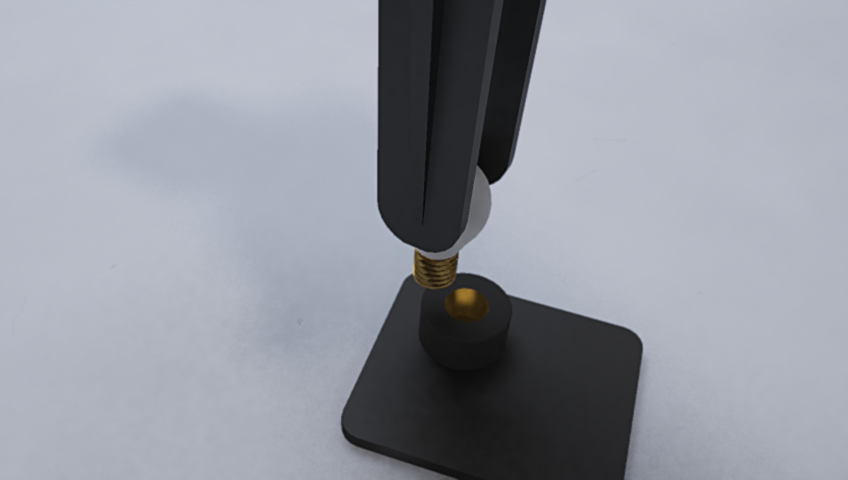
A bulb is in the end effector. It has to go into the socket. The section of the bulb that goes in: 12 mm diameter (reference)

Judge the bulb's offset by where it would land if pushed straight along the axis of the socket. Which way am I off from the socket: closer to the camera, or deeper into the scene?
Closer to the camera.
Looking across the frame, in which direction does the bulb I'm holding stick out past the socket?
To the left.
